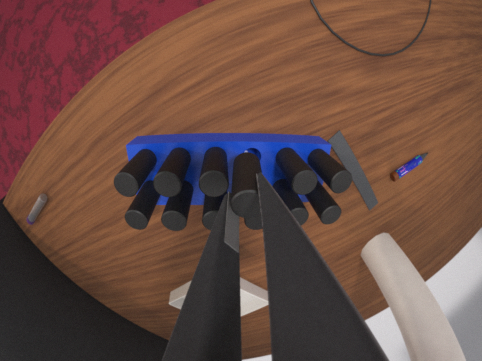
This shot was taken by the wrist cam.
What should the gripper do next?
Tilt the held part's rear end 6° right, pivoting on its leading end. Move the held part 3 mm right and 9 mm away from the camera. Then push it straight in.
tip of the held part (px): (246, 151)
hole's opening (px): (251, 157)
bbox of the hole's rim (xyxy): [241, 147, 261, 165]
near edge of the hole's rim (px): (248, 148)
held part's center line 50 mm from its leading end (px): (247, 181)
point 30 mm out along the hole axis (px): (256, 170)
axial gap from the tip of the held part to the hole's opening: 4 mm
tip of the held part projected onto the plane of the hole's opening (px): (245, 149)
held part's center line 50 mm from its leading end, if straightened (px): (254, 177)
